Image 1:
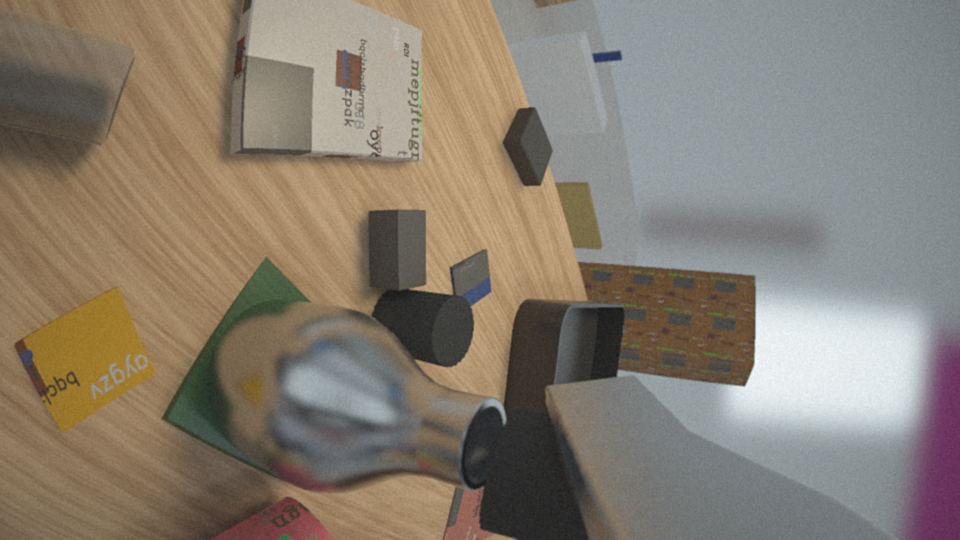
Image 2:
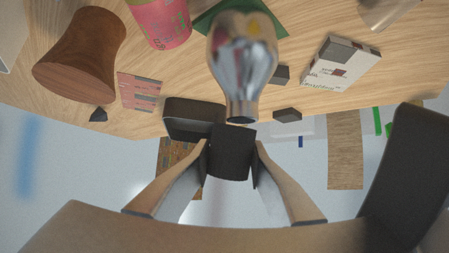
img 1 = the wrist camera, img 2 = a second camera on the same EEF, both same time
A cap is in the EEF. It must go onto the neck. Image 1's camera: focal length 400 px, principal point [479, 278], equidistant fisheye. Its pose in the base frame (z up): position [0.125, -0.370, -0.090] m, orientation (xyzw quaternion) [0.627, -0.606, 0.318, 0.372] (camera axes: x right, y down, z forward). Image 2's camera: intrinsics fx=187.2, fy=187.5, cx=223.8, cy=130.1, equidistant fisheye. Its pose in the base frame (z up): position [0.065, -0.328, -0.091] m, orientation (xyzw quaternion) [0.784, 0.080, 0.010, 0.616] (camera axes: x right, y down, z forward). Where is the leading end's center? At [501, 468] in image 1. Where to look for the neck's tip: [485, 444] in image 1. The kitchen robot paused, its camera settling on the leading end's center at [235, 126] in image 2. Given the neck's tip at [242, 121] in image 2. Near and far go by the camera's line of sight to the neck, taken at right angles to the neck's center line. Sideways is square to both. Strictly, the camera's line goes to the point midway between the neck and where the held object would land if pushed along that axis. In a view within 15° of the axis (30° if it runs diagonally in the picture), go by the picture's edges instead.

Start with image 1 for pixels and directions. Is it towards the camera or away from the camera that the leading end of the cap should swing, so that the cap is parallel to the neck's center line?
Away
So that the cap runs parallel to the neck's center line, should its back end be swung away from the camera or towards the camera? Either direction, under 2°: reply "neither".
Towards
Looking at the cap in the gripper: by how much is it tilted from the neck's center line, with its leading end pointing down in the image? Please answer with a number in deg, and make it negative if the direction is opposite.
-1
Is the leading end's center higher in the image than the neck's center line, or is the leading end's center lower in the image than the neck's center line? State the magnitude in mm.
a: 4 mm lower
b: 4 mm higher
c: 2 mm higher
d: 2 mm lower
a
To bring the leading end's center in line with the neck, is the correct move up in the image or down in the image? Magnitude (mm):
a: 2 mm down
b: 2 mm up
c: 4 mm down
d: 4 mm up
d
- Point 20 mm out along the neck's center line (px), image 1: [582, 464]
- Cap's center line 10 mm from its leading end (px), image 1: [550, 480]
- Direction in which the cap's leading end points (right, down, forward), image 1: [-0.94, -0.14, 0.31]
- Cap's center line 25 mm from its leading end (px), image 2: [227, 167]
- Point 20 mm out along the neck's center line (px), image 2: [241, 154]
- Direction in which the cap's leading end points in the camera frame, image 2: [0.18, -0.98, 0.03]
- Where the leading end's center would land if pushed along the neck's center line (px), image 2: [235, 120]
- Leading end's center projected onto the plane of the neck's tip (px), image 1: [483, 464]
